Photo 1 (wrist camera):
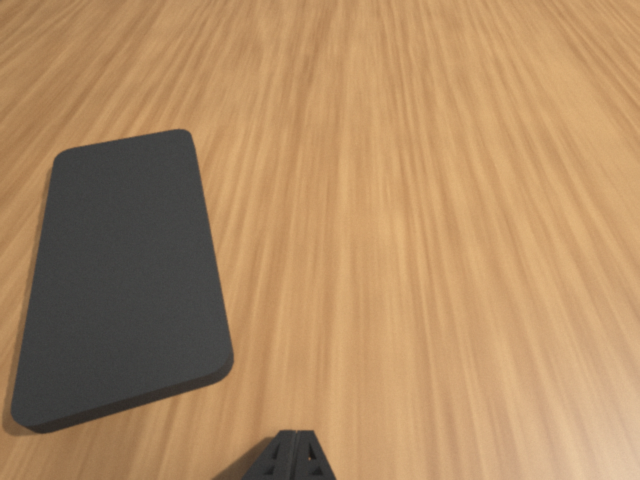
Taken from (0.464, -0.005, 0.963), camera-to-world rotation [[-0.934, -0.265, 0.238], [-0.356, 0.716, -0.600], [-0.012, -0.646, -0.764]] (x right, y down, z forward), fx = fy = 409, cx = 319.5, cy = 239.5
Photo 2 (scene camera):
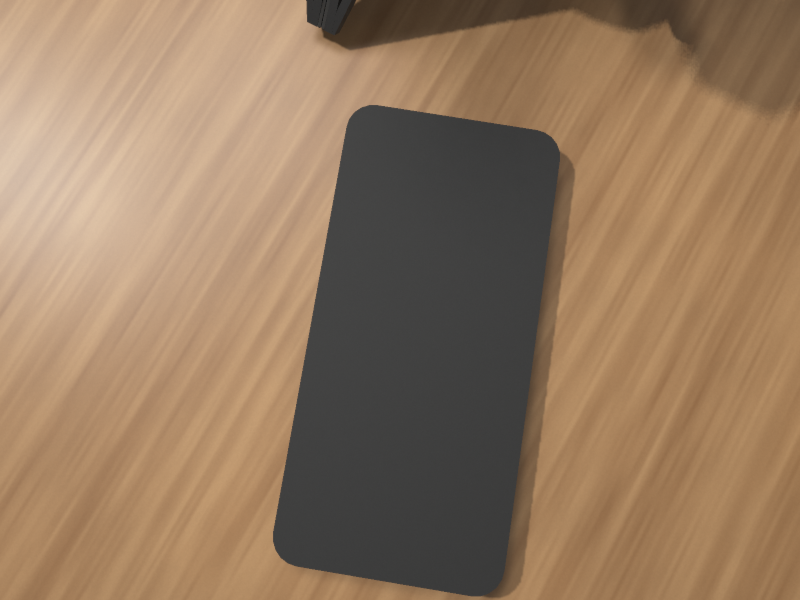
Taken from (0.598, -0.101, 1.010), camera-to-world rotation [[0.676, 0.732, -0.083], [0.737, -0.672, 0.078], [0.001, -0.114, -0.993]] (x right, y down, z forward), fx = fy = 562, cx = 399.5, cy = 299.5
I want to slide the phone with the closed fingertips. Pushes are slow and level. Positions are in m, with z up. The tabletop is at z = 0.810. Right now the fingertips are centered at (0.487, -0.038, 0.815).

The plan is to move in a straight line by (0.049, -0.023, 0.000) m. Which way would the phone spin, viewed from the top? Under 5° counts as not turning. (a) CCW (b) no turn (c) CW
b

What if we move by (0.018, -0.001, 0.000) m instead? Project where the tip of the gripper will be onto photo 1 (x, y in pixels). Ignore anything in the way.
(251, 412)
